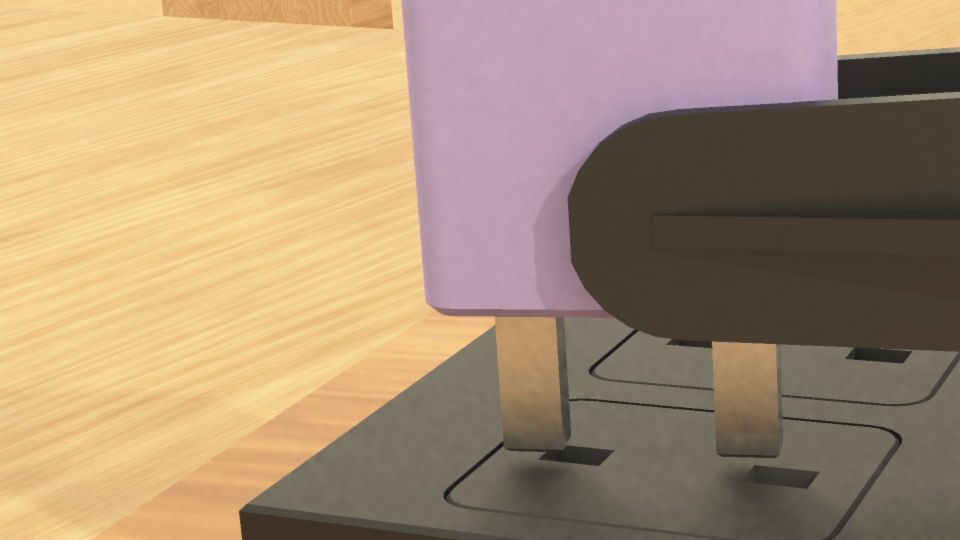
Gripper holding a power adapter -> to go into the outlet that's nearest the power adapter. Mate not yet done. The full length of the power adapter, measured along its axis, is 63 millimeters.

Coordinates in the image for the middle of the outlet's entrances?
[676, 465]
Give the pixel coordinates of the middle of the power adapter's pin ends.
[642, 449]
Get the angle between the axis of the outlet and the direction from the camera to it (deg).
68
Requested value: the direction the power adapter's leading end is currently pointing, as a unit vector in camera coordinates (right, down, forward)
[0.07, 0.96, 0.29]
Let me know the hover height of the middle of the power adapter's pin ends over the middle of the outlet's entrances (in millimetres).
1.3
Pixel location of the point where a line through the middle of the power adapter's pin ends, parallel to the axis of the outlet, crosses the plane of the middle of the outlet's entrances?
[643, 461]
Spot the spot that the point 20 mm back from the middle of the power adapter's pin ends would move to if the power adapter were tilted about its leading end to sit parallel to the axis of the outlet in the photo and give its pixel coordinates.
[633, 262]
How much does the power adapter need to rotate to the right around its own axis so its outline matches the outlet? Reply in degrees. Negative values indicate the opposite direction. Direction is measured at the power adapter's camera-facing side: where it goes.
-11
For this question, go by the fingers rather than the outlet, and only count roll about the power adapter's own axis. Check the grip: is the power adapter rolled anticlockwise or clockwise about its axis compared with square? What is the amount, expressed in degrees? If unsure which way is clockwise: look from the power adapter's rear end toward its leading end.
2° clockwise
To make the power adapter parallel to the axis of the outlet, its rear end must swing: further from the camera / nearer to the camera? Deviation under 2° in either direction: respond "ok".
ok
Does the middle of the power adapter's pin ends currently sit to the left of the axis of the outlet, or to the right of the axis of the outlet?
Left
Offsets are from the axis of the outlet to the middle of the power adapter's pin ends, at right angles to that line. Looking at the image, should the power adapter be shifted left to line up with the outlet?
No
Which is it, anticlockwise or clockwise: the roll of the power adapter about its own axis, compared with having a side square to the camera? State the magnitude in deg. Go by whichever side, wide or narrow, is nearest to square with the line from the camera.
10° clockwise
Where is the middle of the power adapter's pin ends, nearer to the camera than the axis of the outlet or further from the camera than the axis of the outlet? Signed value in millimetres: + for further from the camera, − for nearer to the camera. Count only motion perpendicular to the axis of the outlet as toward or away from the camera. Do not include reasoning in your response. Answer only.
+1.5
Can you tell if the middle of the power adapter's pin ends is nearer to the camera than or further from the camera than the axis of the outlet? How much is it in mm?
1.5 mm further
